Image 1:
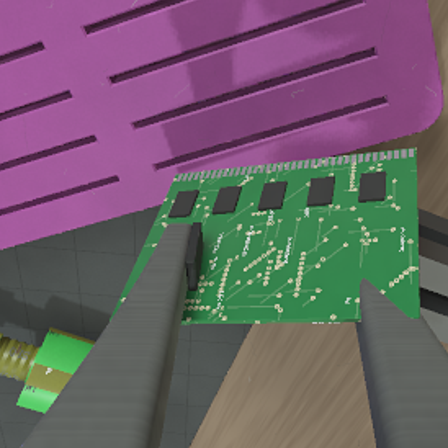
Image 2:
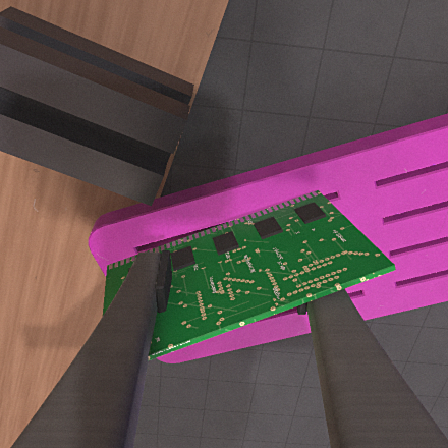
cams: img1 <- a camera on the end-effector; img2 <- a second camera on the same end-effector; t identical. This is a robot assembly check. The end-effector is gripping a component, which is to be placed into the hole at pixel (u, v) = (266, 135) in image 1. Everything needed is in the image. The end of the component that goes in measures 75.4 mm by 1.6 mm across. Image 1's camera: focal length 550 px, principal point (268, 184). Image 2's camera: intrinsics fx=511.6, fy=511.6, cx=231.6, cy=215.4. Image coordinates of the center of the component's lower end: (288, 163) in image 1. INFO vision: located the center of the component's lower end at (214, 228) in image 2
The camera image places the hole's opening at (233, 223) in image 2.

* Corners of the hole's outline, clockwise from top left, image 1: (156, 164), (382, 97), (384, 104), (159, 170)
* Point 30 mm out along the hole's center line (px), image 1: (266, 187)
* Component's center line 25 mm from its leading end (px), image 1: (273, 223)
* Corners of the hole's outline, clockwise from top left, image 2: (137, 247), (334, 193), (336, 198), (139, 252)
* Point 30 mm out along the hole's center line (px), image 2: (233, 277)
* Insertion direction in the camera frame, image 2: [0.00, -0.54, 0.84]
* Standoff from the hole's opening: 9.7 mm
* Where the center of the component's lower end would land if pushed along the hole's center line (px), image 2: (215, 213)
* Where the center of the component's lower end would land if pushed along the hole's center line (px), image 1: (287, 147)
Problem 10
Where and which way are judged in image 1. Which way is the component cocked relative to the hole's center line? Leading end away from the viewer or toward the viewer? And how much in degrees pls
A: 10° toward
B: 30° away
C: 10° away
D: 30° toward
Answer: A
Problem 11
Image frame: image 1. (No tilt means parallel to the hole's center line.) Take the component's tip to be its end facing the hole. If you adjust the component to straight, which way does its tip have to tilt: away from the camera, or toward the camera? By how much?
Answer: Away from the camera, 10 degrees
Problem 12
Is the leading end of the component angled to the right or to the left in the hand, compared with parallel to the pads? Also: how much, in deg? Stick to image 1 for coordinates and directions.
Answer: Right, 10°
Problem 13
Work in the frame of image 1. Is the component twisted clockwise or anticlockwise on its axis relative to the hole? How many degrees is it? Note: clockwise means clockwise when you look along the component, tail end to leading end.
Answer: Clockwise, 2°
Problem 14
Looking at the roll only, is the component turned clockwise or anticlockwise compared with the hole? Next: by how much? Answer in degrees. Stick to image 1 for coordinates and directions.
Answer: Clockwise, 2°
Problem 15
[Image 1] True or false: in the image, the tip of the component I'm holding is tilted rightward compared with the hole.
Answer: True
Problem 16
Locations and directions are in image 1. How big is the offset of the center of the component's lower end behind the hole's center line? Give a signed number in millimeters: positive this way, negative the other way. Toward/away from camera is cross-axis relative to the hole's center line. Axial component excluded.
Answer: 4.6
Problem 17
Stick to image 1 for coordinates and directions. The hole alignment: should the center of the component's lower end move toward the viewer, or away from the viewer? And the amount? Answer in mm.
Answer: Toward, 4.6 mm
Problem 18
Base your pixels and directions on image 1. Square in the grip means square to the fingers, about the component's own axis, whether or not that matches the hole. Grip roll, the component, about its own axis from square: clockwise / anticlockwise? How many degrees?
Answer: Anticlockwise, 17°
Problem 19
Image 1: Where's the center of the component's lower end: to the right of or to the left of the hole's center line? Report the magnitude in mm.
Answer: Right, 6.4 mm
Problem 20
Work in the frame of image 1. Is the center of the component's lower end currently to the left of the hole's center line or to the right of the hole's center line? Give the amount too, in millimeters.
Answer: Right, 6.4 mm
